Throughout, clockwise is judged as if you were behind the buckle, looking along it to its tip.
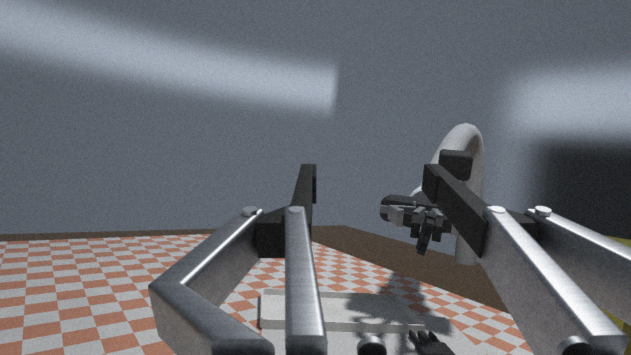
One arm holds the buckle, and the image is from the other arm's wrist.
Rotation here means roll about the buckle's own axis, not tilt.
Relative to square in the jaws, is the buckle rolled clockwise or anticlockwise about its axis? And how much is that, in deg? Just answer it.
10° anticlockwise

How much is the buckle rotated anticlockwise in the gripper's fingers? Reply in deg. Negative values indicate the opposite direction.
10
